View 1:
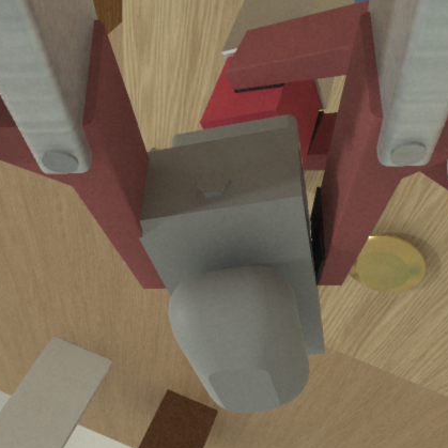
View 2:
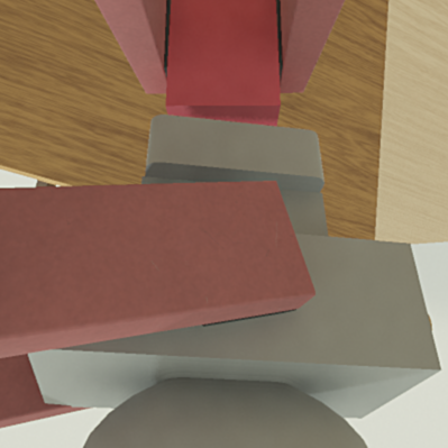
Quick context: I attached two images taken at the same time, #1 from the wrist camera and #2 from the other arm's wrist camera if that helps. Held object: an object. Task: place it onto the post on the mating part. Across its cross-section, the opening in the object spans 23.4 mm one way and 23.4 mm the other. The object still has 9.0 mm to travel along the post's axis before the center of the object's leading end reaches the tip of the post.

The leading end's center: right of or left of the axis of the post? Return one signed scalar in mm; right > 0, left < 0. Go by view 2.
0.0
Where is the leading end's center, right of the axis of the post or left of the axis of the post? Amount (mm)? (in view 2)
0.0 mm
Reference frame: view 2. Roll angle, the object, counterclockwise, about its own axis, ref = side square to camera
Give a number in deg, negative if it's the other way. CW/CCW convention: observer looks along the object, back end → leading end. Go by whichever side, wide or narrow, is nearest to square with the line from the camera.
-10
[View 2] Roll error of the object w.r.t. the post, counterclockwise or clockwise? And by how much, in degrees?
11 deg clockwise
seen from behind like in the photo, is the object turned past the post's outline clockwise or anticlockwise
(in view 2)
clockwise
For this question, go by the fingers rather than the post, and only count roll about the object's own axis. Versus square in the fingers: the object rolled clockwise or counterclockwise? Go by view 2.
counterclockwise
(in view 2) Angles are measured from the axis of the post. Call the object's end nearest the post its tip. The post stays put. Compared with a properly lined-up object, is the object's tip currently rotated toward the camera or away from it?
The tip is rotated 16° away from the camera.
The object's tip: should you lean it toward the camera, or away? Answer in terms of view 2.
toward
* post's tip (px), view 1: [251, 148]
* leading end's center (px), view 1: [243, 173]
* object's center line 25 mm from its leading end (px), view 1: [244, 246]
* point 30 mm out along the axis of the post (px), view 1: [221, 236]
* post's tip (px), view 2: [223, 128]
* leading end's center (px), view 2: [223, 169]
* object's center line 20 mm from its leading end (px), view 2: [223, 263]
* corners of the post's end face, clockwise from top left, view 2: [165, 105], [280, 105], [273, 146], [176, 147]
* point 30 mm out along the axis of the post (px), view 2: [223, 278]
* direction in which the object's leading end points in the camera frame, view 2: [0.00, -0.76, 0.65]
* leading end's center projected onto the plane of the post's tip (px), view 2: [223, 128]
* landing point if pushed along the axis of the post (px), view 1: [252, 148]
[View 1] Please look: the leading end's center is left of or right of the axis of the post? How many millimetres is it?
0.1 mm right
